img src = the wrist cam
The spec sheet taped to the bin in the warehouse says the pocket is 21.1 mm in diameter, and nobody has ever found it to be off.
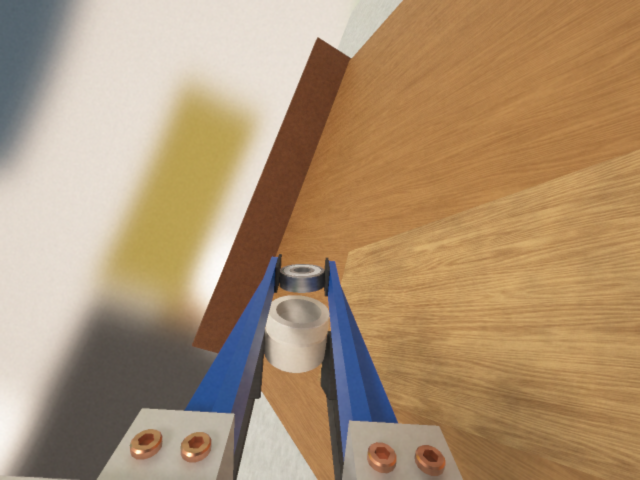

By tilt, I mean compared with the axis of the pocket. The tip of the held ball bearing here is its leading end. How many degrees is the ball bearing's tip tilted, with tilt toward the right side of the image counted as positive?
6.0°
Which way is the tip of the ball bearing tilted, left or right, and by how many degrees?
Right, 6.0 degrees
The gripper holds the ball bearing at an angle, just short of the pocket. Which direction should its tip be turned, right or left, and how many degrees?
Left, 6.0 degrees
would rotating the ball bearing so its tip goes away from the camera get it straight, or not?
yes
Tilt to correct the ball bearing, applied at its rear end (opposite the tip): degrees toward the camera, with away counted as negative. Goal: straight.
7.4°
